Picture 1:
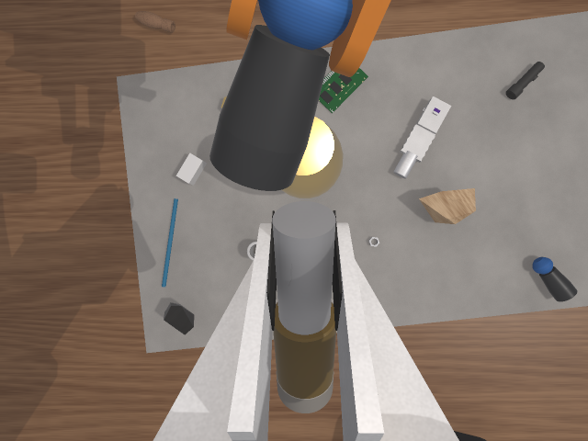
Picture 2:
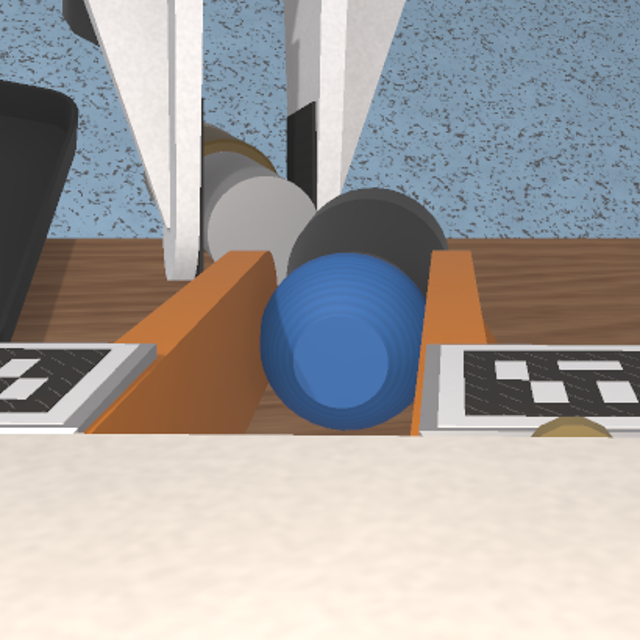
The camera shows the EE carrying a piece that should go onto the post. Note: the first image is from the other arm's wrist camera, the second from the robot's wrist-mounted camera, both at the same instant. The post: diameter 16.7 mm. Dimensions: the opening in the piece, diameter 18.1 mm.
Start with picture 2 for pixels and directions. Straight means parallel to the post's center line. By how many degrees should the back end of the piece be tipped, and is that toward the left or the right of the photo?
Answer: 21°, toward the right.
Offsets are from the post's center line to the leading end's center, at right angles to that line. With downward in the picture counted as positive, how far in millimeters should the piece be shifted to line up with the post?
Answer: -2.5 mm
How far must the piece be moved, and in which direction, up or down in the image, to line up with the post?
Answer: 2.5 mm up
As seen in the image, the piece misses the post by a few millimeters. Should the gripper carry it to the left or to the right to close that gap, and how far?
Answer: To the left, 12.5 mm
